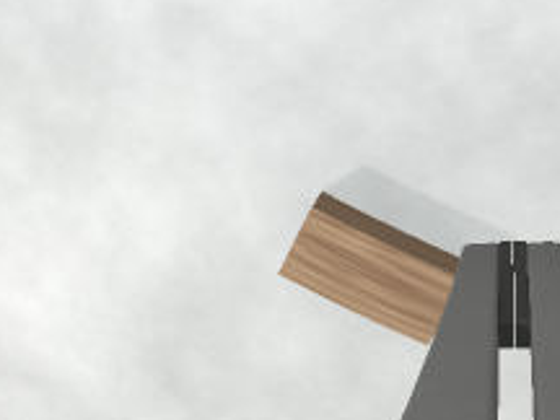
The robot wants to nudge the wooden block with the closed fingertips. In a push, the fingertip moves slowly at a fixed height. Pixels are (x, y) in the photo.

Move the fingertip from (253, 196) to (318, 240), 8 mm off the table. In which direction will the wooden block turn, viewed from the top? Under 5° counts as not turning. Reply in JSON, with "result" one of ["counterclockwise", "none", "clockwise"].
{"result": "none"}
